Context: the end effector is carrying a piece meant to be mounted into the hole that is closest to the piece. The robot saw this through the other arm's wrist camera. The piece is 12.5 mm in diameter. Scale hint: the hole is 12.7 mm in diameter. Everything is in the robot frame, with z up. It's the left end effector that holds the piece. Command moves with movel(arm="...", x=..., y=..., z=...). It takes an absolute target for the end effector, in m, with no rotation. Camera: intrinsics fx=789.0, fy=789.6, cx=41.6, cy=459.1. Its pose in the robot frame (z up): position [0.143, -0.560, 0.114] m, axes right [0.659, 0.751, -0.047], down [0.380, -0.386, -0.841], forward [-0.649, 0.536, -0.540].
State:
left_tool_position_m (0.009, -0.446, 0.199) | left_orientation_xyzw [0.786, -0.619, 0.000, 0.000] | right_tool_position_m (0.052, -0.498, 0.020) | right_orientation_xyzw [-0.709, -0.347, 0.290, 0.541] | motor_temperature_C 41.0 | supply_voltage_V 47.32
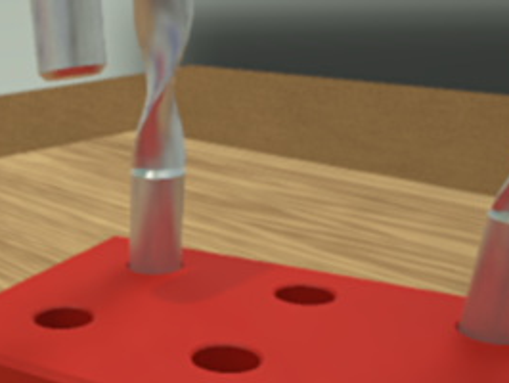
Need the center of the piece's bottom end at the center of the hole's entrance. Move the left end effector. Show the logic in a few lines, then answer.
Now at (0.009, -0.446, 0.199)
Move by (-0.002, -0.002, -0.046)
x: 0.009 - 0.002 = 0.007
y: -0.446 - 0.002 = -0.448
z: 0.199 - 0.046 = 0.153
Answer: movel(arm="left", x=0.007, y=-0.448, z=0.153)

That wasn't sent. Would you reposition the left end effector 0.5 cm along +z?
movel(arm="left", x=0.009, y=-0.446, z=0.204)
